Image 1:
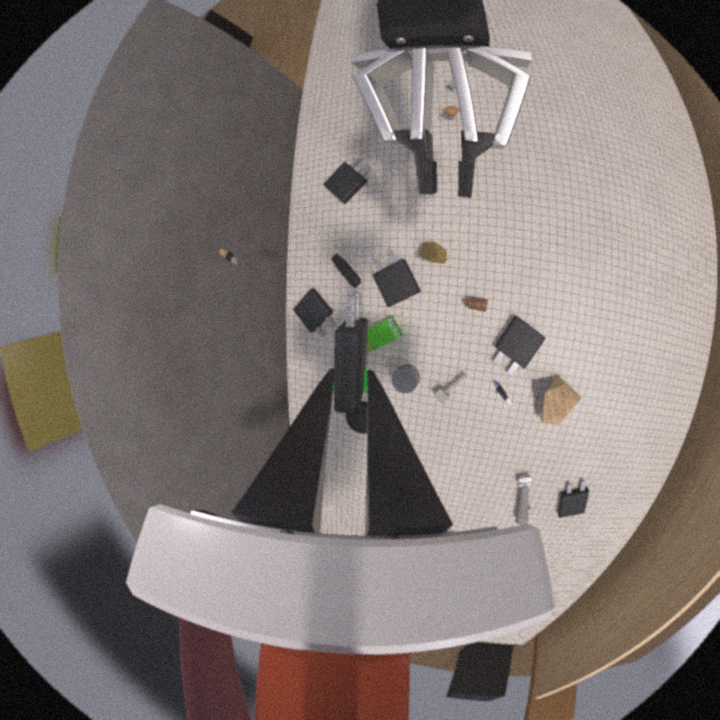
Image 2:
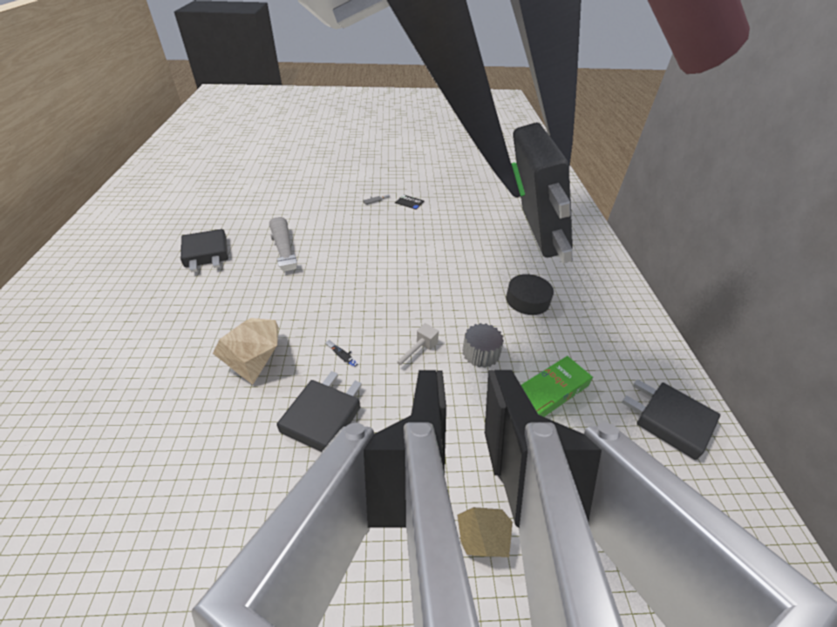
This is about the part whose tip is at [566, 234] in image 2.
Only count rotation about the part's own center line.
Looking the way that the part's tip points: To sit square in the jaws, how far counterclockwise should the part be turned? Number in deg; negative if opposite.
-5.7

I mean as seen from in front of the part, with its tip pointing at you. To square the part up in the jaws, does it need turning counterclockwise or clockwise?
counterclockwise
